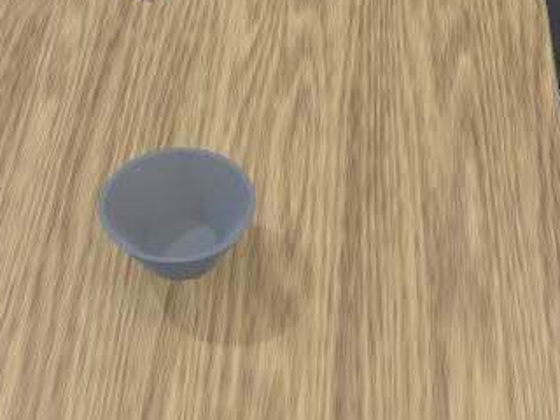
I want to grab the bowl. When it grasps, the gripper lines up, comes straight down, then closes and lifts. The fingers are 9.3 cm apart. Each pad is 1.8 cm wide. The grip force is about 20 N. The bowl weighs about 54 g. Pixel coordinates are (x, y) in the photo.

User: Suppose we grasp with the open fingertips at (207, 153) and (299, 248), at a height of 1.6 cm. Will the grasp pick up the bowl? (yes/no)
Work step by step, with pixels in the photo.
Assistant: Way in: clear.
The fingers overlap it by 2.3 cm from their tips.
They only catch its edge, so the first finger pushes it aside.
Answer: no
